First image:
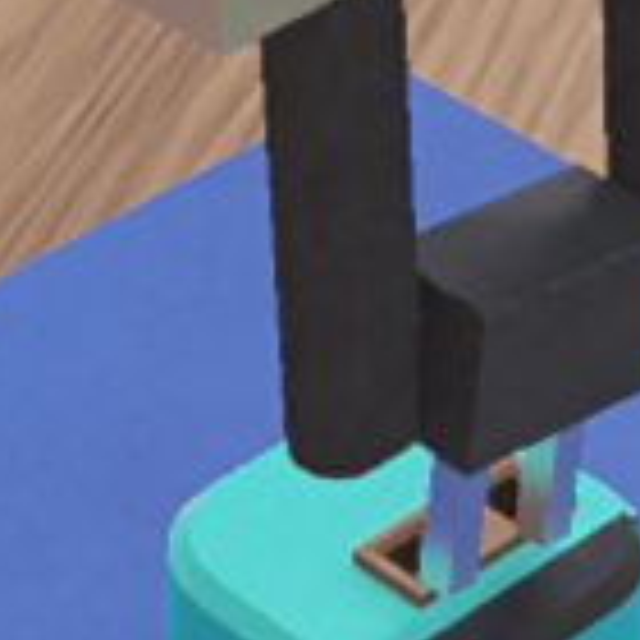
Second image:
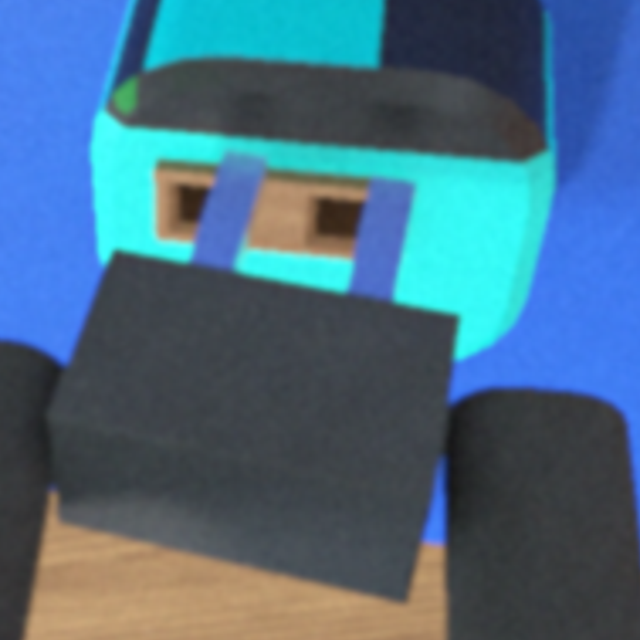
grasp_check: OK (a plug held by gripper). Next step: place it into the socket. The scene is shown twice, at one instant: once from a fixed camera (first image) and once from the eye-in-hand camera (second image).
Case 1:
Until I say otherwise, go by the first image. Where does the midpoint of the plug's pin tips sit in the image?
[495, 556]

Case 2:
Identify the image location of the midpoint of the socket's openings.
[466, 521]

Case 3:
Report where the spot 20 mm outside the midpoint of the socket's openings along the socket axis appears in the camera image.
[474, 339]

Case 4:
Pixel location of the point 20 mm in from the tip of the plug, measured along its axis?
[518, 363]

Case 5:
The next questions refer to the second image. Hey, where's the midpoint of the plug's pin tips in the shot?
[317, 181]

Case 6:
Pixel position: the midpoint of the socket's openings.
[272, 217]

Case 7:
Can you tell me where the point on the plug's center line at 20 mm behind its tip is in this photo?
[268, 368]

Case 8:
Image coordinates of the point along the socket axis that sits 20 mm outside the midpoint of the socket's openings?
[244, 400]

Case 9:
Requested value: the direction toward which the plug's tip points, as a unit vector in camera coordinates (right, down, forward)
[0.29, -0.71, 0.65]

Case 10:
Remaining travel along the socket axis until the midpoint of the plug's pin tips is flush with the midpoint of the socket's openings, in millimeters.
2.2 mm

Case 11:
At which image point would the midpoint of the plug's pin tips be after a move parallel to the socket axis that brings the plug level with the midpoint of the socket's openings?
[320, 163]

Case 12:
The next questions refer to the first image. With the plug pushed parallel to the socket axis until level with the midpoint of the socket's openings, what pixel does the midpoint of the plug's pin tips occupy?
[494, 576]

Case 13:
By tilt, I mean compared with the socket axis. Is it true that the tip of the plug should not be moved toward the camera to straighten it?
Yes

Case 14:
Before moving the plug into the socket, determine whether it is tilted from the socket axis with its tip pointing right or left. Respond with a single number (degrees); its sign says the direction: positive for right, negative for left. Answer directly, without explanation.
-4

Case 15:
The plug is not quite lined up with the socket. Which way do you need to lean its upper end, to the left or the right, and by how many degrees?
To the left, 4°

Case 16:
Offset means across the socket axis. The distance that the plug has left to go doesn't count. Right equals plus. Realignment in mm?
-2.7 mm

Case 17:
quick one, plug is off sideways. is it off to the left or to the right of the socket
to the right

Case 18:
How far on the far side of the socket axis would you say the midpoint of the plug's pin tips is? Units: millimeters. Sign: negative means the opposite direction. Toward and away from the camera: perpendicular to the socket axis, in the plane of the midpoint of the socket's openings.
-7.3

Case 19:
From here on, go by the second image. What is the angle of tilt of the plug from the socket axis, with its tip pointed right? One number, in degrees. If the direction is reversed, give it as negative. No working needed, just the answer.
5
